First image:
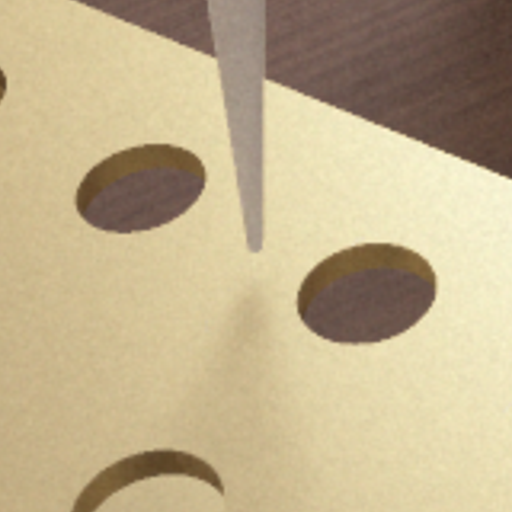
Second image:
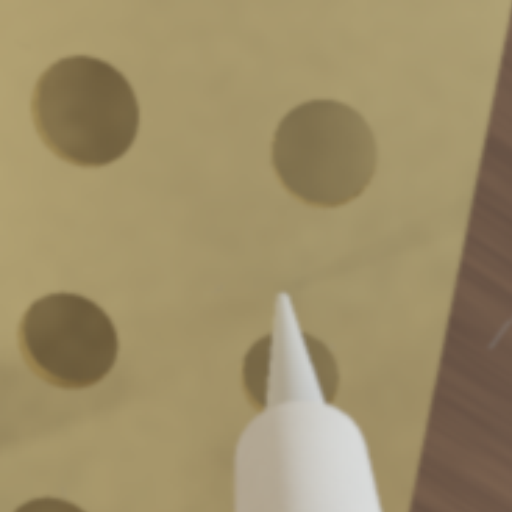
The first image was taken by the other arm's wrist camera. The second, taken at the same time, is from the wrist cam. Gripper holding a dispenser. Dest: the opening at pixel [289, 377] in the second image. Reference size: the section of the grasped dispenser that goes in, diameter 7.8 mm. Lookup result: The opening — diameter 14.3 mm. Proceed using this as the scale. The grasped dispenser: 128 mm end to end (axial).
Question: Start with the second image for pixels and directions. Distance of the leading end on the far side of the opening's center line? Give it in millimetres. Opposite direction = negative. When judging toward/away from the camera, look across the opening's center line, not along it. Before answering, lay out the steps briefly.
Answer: The second image: leading end at (282, 298), opening at (289, 377)
The first image: leading end at (255, 247), opening at (366, 292)
Let g be the gap along the axis, d the offset away from the second image's camera, and s the offset to the right in the second image
s ≈ -3.7 mm
In the second image it looks -10.5 mm out along the axis: 0.31 g + 0.95 d + 0.03 s = -10.5
In the first image it looks 6.9 mm out along the axis: 0.72 g - 0.55 d + 0.42 s = 6.9
Solving: g = 2.7 mm, d = -11.8 mm
Final answer: -11.8
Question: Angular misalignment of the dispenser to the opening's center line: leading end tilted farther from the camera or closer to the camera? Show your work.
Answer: If it were straight, the dispenser would be seen about 15° from end-on
It's seen about 19° from end-on
Its back end leans 19 - 15 = 4° farther from the camera, so its leading end points closer to the camera
Final answer: Closer
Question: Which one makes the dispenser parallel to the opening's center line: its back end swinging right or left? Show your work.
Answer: Leading end at (282, 298)
50 mm back along its center line: (300, 458)
If it were straight, that would be at (246, 421)
The difference has a component of 61.6 px right
At about 10.06 px/mm, that's 61.6 / 10.06 = 6.1 mm
Its back end leans asin(6.1 / 50) = 7° that way, so its leading end points left
Final answer: Left
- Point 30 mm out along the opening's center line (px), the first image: (317, 60)
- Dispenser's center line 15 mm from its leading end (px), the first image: (246, 130)
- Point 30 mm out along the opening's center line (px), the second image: (273, 453)
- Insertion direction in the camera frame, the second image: [0.00, -0.39, 0.92]
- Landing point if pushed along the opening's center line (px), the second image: (283, 293)
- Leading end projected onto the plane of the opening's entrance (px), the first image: (260, 266)
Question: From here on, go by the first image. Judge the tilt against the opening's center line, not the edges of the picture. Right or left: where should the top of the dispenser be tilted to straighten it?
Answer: left
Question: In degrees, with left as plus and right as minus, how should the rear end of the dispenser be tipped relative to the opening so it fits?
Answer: +7°
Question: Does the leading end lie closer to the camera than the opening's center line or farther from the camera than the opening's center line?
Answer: Farther
